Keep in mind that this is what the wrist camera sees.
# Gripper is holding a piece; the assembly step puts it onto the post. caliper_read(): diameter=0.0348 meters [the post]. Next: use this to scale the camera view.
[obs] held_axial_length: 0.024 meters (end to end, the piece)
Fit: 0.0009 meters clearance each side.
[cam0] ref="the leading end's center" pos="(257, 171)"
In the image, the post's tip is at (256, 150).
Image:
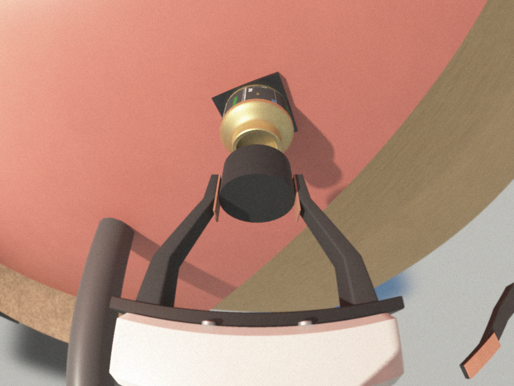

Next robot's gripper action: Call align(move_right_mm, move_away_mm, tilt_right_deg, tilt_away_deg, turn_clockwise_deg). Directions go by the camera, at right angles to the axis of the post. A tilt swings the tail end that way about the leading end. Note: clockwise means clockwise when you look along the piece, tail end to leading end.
align(-0.2, -0.1, 0, 0, 0)
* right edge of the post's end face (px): (281, 150)
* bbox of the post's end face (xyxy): [232, 129, 281, 168]
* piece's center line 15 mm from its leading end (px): (257, 189)
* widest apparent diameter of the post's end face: 48 px
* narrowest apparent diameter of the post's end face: 38 px
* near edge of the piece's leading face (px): (257, 143)
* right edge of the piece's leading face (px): (290, 171)
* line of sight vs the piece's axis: 43.2 deg
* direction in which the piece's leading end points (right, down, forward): [0.00, -0.75, 0.66]
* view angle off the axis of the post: 37.6 deg
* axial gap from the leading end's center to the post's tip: 21 mm
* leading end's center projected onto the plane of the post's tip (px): (257, 150)
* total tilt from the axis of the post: 0.2 deg
